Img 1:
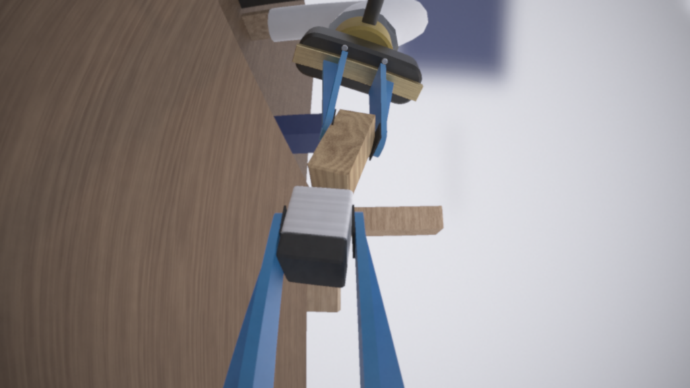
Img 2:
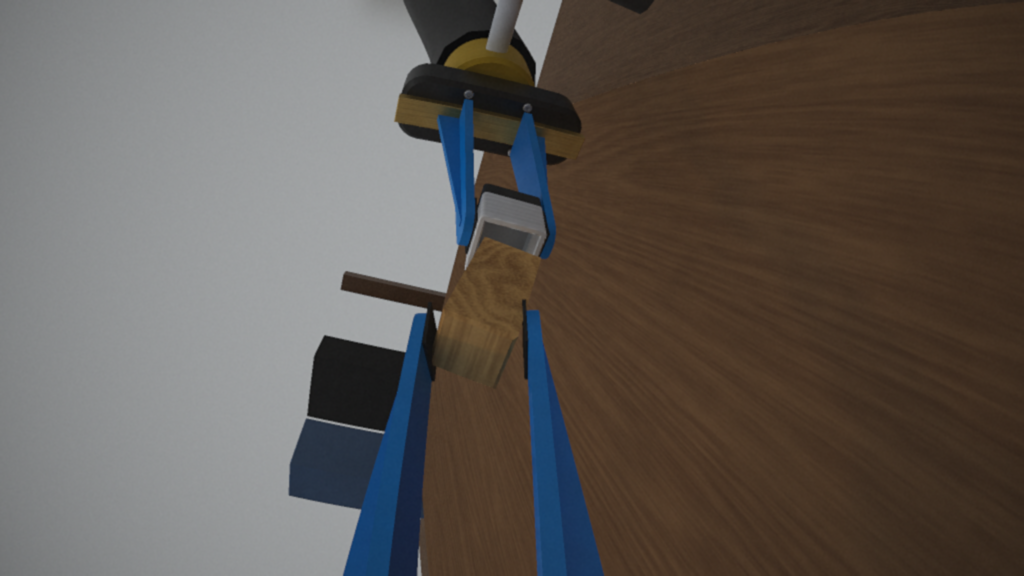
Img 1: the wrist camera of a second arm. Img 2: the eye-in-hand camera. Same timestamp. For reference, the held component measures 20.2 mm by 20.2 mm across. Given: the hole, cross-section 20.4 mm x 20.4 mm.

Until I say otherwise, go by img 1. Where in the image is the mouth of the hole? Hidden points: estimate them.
[324, 205]

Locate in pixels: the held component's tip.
[328, 184]

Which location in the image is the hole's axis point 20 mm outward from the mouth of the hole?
[331, 172]

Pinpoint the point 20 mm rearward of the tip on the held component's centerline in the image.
[342, 156]

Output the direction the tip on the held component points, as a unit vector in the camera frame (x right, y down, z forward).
[-0.32, 0.74, -0.59]

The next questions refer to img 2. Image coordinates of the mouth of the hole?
[504, 252]

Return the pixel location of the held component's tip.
[504, 270]

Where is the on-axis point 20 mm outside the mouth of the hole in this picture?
[504, 282]

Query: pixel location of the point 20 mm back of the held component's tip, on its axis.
[491, 300]

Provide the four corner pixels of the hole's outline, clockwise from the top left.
[485, 222], [539, 236], [522, 281], [471, 268]

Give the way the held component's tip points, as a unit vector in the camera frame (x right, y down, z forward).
[0.19, -0.50, 0.85]

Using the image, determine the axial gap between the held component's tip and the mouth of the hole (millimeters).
12.2

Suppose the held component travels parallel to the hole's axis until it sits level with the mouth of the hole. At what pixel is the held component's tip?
[504, 252]

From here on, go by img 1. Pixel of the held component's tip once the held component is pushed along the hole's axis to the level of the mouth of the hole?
[324, 205]

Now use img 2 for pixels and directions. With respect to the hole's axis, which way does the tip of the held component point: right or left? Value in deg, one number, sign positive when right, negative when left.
11

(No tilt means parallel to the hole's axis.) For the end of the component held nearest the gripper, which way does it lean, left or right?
left

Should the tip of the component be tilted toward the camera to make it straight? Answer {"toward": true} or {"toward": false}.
{"toward": true}

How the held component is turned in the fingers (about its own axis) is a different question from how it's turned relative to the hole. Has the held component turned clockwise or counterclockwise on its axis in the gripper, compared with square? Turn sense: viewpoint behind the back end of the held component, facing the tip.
Clockwise
